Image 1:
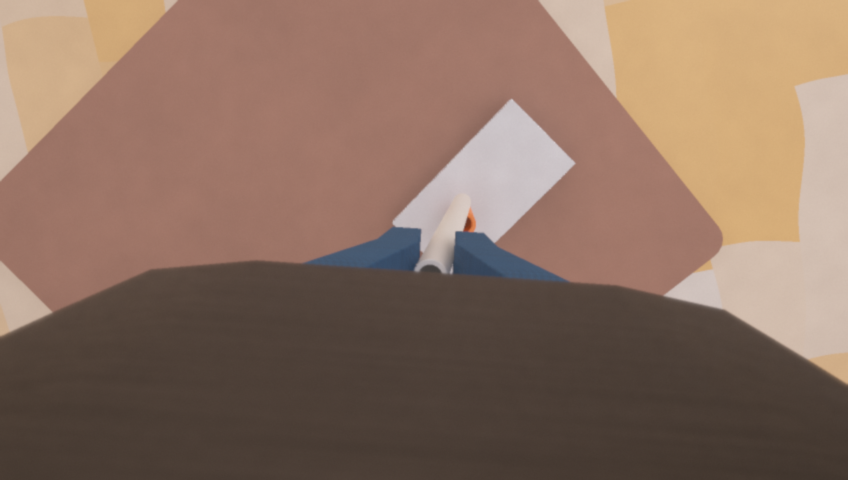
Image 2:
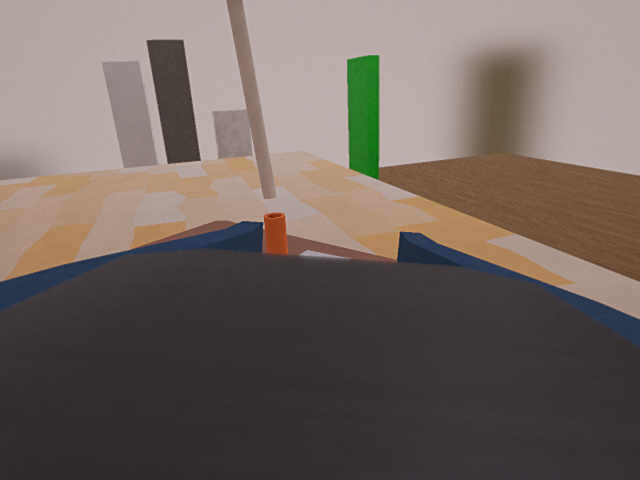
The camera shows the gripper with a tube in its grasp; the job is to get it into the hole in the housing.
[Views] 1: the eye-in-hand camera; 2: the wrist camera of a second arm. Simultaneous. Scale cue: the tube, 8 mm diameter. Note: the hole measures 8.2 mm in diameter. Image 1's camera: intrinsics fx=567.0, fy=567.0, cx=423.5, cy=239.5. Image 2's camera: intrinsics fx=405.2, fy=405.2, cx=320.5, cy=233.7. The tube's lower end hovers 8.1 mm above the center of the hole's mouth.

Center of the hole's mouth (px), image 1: (462, 224)
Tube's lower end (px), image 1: (462, 202)
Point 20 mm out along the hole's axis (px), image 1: (464, 231)
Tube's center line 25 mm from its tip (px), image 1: (458, 210)
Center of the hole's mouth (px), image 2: (274, 215)
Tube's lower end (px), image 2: (270, 197)
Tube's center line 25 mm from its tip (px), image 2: (262, 154)
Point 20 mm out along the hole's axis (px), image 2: (271, 180)
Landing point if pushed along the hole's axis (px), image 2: (271, 210)
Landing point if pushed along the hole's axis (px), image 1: (461, 200)
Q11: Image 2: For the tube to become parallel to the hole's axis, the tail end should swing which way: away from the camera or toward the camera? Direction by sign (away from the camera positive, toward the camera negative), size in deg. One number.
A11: +1
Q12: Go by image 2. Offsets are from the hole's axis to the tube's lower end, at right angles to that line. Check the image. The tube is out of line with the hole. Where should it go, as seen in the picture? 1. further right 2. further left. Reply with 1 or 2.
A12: 1
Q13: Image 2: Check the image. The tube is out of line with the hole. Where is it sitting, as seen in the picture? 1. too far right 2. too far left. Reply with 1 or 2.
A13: 2
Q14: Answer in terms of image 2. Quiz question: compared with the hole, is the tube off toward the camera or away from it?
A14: Away from it
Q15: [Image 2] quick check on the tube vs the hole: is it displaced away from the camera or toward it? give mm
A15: away from the camera, 11 mm
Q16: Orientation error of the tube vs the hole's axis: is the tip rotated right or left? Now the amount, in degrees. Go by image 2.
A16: 5° right
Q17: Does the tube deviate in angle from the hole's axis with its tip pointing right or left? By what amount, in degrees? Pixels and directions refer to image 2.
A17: 5° right
